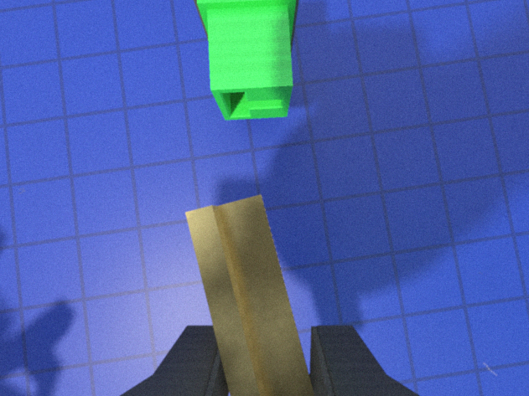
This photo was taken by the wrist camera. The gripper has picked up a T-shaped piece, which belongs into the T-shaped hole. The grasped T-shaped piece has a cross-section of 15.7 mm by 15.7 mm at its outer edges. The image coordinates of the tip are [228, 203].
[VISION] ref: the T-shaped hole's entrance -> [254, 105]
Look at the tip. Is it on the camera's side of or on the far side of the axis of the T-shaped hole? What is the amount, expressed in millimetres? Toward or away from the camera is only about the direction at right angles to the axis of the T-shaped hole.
11.9 mm to the camera's side

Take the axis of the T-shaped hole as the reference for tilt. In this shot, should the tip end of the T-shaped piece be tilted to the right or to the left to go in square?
It should be tilted to the right.

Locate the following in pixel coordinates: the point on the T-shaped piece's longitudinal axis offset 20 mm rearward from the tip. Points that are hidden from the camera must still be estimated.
[250, 287]

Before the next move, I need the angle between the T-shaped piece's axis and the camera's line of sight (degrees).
86

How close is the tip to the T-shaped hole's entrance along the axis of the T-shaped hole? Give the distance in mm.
28.9 mm

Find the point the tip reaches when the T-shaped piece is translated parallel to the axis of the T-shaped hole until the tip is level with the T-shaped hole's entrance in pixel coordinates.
[223, 84]
